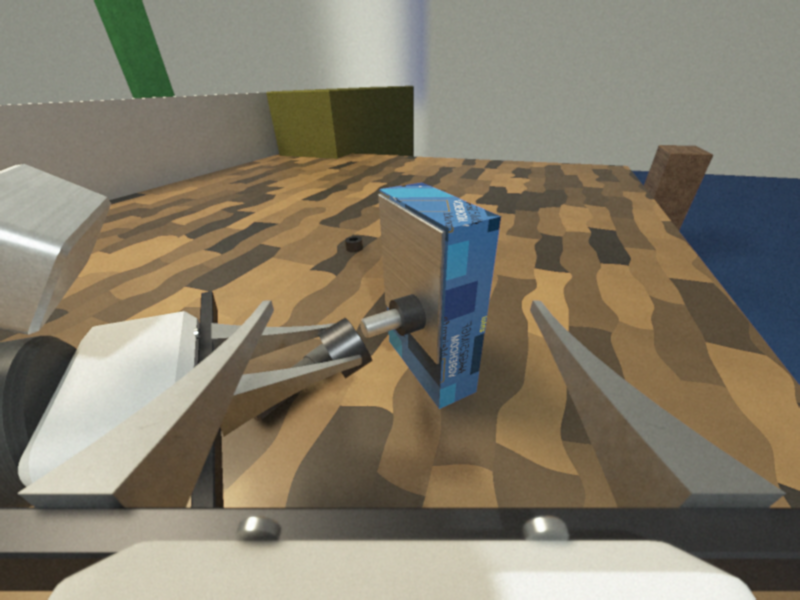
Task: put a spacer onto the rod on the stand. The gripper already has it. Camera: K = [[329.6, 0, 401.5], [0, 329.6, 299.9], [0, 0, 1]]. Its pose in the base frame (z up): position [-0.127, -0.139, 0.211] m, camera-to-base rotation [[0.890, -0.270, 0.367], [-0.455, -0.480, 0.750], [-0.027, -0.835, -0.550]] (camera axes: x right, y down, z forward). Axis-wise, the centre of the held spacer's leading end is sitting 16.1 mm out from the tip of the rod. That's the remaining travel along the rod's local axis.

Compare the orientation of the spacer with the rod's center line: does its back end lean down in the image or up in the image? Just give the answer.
down

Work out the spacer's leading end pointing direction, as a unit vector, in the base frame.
[0.96, 0.05, 0.27]

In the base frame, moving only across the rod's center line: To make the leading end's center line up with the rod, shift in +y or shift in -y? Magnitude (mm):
41.7 mm +y

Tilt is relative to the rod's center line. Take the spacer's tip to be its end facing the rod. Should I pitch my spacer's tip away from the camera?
Yes.

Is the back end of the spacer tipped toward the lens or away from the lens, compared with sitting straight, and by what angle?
Away from the lens, 8°

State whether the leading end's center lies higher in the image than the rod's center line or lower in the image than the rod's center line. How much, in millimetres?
4.7 mm lower

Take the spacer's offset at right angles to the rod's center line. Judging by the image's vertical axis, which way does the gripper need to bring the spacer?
Up

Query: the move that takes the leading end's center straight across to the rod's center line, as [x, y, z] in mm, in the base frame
[0.0, 41.7, -28.5]

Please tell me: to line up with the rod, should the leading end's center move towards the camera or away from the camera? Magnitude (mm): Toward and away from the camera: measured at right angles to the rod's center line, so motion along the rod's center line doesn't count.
Unclear from this view: somewhere between 43.0 mm away and 55.0 mm away. I'd look again from closer, or from another side.

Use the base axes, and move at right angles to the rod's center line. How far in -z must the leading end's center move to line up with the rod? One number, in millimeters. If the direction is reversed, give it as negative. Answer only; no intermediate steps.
28.5
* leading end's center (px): (358, 339)
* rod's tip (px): (363, 328)
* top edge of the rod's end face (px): (360, 320)
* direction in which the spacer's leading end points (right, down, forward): [0.82, -0.51, 0.24]
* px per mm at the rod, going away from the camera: 0.4
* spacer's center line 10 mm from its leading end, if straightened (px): (340, 345)
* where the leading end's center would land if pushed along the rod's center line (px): (387, 329)
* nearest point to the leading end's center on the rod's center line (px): (340, 336)
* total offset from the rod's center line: 50.6 mm
